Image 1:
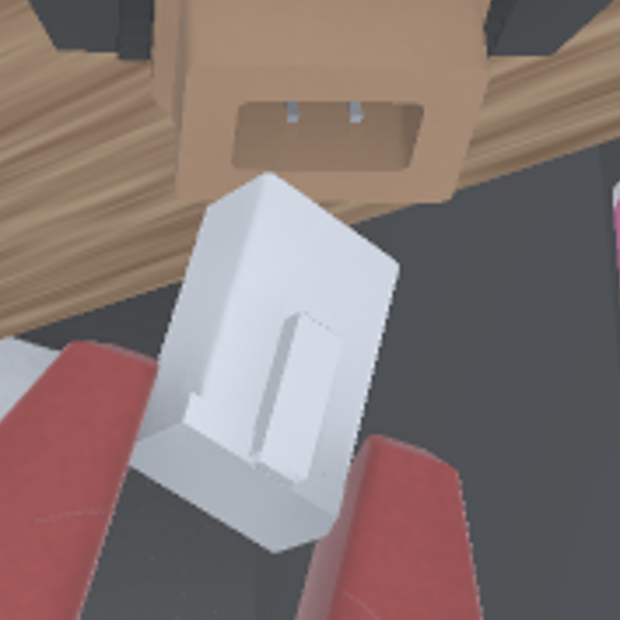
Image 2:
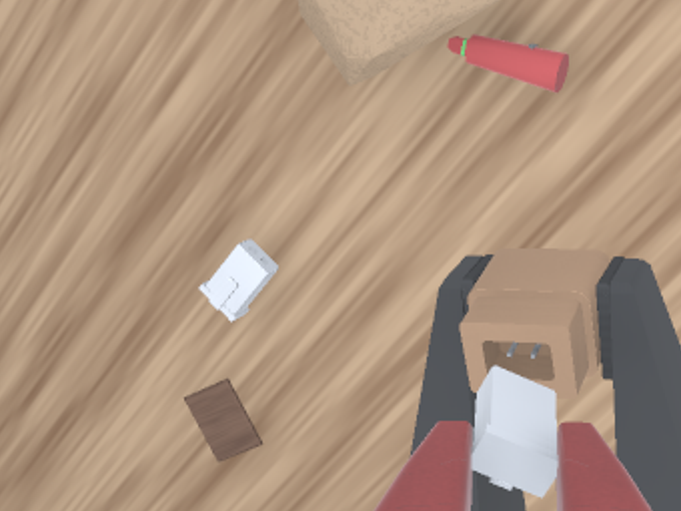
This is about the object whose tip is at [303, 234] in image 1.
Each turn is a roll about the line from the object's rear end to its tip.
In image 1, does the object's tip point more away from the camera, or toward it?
Away
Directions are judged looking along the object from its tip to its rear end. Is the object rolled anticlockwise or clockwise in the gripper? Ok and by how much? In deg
Anticlockwise, 26 degrees
